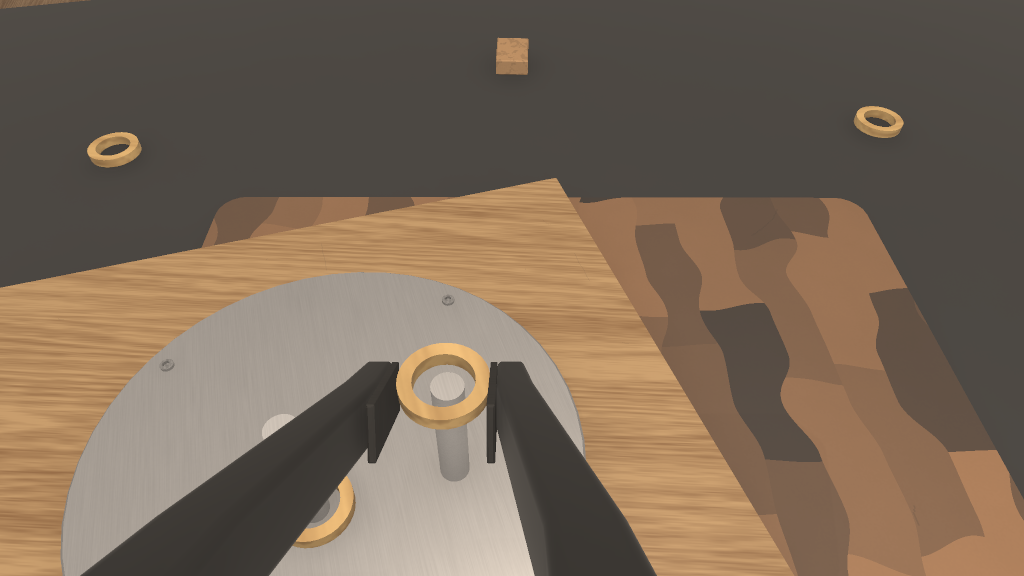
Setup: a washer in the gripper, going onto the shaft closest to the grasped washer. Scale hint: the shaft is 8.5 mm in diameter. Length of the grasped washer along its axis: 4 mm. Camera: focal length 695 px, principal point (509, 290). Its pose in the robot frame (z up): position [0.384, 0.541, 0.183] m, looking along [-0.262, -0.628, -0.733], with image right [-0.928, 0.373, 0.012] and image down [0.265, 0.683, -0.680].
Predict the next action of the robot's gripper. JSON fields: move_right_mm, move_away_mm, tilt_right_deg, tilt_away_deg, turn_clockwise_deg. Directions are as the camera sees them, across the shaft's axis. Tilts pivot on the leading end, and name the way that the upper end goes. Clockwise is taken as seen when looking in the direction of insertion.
{"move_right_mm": 0.8, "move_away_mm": 1.2, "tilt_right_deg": 0, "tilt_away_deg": 0, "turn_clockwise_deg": 0}
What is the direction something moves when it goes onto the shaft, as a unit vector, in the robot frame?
[0.00, 0.00, -1.00]
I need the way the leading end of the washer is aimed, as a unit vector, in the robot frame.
[0.00, 0.00, -1.00]
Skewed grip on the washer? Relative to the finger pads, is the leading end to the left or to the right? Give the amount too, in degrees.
Left, 1°
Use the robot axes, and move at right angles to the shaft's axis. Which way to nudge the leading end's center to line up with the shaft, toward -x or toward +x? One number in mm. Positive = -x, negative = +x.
1.0
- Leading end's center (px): (444, 390)
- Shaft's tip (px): (447, 386)
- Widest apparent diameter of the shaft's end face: 35 px
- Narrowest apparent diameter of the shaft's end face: 28 px
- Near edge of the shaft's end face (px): (448, 400)
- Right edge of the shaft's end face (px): (464, 384)
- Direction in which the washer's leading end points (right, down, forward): [-0.01, 0.68, 0.73]
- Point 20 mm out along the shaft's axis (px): (442, 334)
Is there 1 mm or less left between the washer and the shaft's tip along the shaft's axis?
Yes
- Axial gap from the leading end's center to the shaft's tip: 0.2 mm
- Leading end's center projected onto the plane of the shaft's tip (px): (444, 390)
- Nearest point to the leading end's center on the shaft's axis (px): (447, 385)
